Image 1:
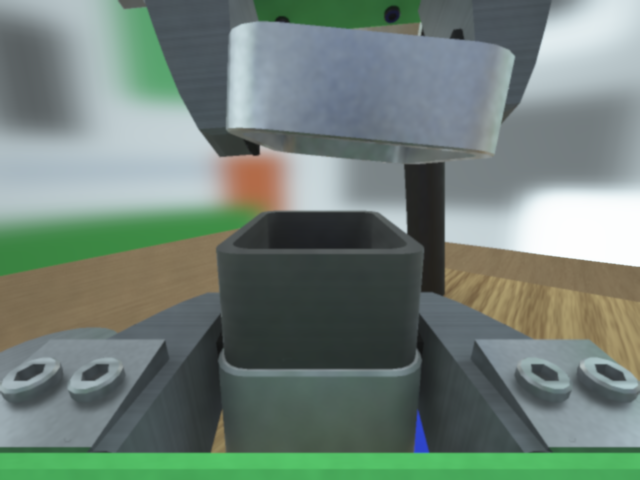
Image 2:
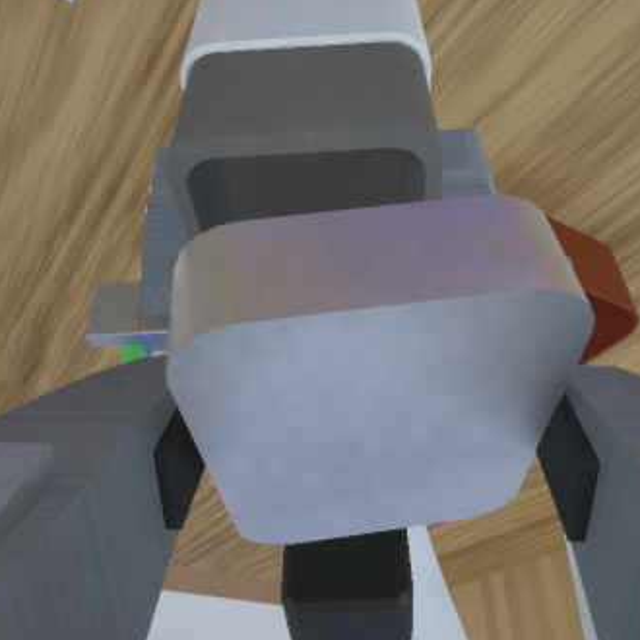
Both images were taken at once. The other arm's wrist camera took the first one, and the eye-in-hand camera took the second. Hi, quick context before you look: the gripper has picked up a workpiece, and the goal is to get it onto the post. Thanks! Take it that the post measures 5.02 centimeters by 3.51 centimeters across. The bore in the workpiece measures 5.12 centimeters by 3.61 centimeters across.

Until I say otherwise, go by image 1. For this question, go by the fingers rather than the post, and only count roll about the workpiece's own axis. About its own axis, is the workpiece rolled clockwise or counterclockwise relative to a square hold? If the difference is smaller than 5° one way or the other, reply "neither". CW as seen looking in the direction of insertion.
neither
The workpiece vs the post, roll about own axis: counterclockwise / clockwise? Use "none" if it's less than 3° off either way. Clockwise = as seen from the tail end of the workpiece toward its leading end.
none
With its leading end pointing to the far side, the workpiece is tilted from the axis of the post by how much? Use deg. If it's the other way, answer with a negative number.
-1
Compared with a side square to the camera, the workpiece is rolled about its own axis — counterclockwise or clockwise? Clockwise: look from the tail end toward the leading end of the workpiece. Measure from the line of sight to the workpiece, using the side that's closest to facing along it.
counterclockwise
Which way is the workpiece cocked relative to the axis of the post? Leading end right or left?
left
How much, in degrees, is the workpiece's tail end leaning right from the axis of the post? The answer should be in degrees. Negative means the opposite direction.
5
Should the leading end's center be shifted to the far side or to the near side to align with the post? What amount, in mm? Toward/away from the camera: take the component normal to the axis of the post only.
far side, 0.4 mm
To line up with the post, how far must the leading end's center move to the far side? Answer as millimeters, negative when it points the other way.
0.4
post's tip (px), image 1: (319, 224)
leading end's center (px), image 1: (349, 153)
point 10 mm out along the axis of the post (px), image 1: (319, 181)
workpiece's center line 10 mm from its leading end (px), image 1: (354, 104)
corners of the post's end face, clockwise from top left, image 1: (206, 253), (263, 210), (376, 210), (433, 253)
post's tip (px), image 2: (317, 270)
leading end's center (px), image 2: (366, 361)
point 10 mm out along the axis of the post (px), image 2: (317, 324)
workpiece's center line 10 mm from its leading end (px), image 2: (378, 429)
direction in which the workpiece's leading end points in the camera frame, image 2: [-0.13, -0.74, 0.66]
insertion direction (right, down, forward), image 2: [-0.04, -0.75, 0.66]
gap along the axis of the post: 16.1 mm
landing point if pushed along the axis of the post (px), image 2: (360, 271)
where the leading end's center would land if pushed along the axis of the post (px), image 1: (347, 225)
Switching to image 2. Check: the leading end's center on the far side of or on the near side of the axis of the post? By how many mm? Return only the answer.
far side, 0.5 mm
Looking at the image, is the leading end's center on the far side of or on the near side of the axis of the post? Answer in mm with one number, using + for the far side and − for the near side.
0.5
